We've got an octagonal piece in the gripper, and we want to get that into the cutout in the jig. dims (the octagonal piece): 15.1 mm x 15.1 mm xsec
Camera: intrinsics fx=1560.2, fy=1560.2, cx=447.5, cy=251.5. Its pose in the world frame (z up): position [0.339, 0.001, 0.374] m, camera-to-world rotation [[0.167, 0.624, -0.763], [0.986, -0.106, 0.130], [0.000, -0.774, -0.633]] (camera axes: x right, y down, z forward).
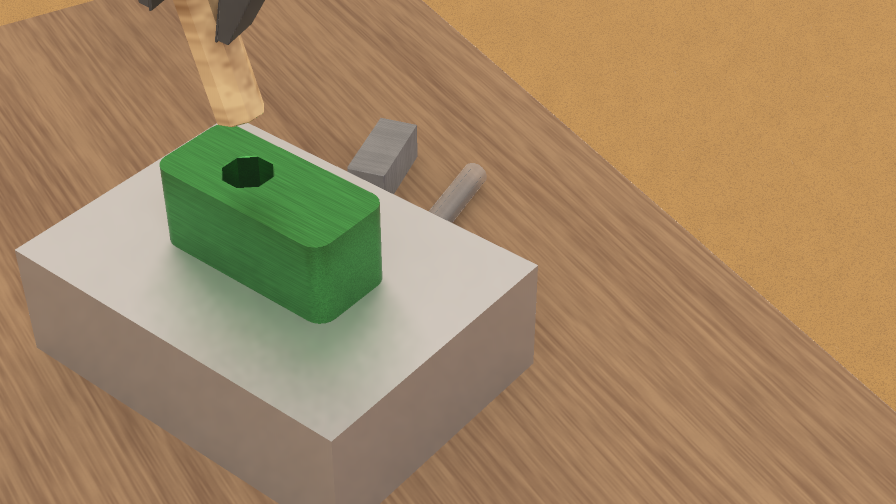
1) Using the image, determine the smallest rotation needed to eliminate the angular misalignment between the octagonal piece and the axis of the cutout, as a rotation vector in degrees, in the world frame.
[-12, 11, 0]
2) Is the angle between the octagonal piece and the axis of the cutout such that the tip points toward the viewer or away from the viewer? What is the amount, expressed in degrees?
Toward, 11°
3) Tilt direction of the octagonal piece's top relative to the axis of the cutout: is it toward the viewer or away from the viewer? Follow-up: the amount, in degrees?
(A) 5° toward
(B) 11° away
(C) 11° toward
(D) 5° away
B
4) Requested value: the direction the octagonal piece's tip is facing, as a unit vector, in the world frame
[0.19, 0.21, -0.96]
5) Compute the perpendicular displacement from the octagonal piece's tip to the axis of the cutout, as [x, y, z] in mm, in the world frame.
[-0.2, 0.2, 0.0]
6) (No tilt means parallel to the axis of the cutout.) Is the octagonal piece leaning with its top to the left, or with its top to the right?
Top to the left
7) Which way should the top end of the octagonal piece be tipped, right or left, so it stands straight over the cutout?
It should be tipped right.
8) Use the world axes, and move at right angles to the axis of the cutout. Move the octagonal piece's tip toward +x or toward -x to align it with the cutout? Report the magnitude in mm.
-x, 0.2 mm
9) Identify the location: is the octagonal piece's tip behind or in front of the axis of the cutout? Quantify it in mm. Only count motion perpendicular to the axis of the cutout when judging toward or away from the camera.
In front, 0.2 mm
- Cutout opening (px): (247, 171)
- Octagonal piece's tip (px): (241, 115)
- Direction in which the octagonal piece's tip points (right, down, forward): [0.24, 0.84, 0.49]
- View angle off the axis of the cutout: 54°
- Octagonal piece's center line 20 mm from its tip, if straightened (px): (236, 61)
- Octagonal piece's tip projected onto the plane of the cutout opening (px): (247, 172)
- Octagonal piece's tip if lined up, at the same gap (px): (241, 115)
